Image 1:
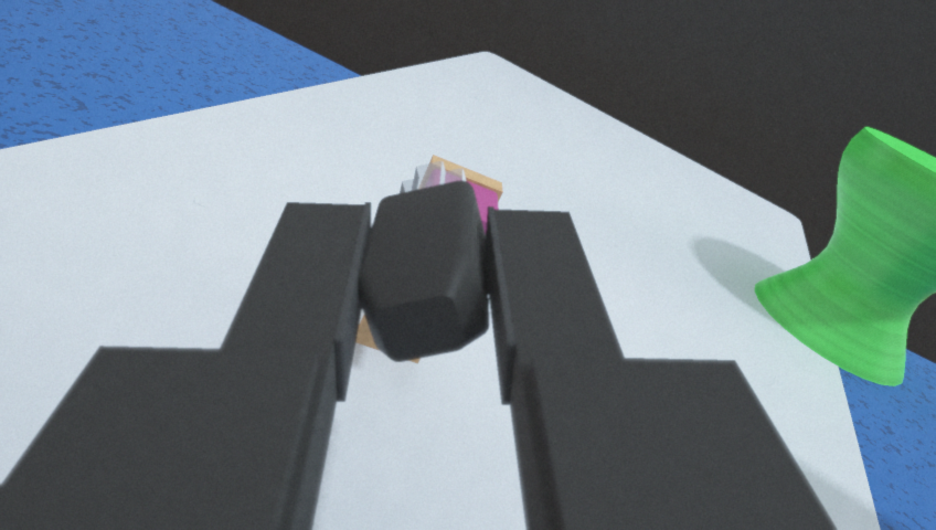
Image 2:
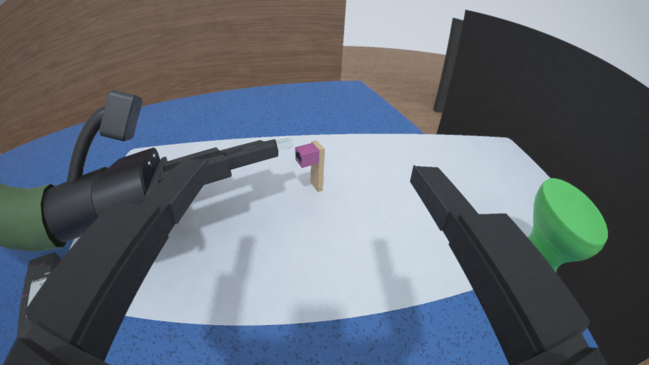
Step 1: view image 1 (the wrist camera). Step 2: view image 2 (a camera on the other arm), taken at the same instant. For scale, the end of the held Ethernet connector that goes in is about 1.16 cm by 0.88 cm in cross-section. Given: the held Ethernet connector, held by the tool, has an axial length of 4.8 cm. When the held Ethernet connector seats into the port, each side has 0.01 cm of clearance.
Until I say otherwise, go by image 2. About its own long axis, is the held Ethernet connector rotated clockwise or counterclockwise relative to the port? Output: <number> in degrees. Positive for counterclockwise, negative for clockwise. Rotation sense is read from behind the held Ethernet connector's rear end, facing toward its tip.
37
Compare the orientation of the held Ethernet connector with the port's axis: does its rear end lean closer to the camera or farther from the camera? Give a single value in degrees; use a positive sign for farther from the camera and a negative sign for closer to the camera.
0
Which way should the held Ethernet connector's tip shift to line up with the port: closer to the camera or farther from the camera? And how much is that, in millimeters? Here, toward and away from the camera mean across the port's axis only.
farther, 0.2 mm
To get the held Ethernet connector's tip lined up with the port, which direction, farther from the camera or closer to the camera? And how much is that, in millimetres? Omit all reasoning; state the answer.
farther, 0.2 mm
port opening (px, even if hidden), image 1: (452, 245)
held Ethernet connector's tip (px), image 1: (436, 190)
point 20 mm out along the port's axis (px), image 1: (450, 297)
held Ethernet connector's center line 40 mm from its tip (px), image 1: (424, 298)
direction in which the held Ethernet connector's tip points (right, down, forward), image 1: [0.01, -0.46, 0.89]
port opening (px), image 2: (298, 157)
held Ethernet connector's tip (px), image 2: (290, 143)
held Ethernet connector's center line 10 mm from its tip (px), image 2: (280, 146)
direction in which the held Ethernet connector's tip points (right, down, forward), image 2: [0.88, -0.26, 0.41]
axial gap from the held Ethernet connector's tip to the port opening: 4.1 mm
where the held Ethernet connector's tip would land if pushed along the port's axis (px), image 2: (294, 142)
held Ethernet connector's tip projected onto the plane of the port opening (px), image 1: (437, 181)
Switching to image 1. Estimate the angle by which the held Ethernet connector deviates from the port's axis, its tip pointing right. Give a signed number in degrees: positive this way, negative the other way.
1
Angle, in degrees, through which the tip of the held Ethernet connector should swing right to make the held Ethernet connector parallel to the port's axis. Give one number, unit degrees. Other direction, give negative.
-1
